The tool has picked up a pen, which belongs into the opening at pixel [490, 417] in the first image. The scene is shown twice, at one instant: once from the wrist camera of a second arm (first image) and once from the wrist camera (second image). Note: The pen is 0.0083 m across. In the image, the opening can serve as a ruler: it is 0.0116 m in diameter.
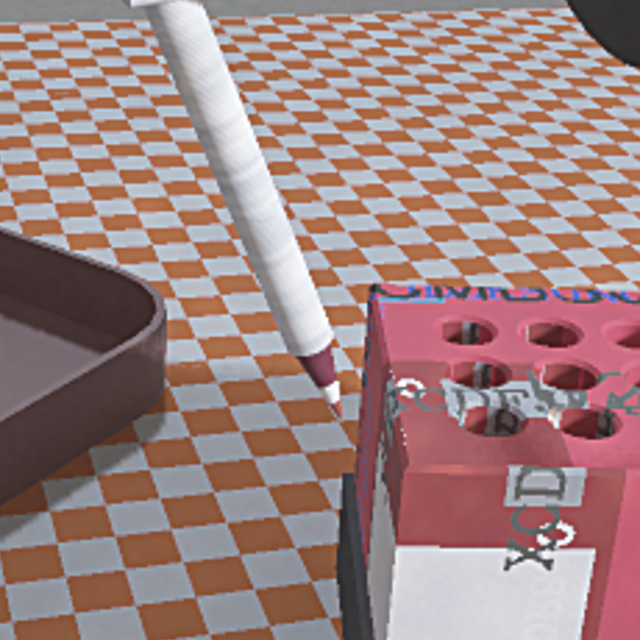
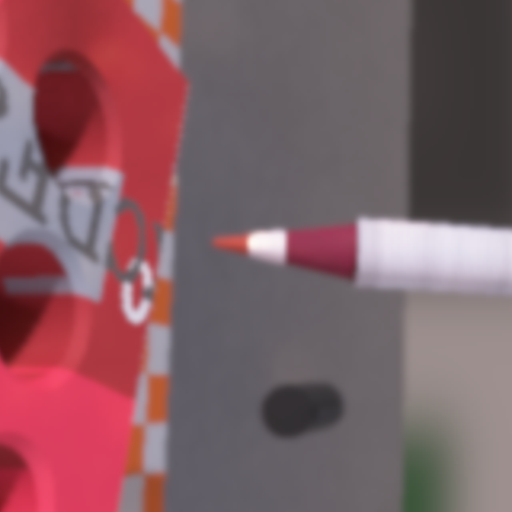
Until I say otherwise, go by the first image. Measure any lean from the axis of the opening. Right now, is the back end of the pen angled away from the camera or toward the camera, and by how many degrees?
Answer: Toward the camera, 8 degrees
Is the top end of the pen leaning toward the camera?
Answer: Yes
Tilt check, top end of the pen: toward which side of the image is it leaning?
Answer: Left
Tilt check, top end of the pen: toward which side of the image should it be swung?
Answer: Right
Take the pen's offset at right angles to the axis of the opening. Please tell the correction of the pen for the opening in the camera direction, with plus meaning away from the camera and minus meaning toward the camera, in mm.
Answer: +6 mm
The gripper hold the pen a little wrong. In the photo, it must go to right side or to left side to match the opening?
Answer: Right side
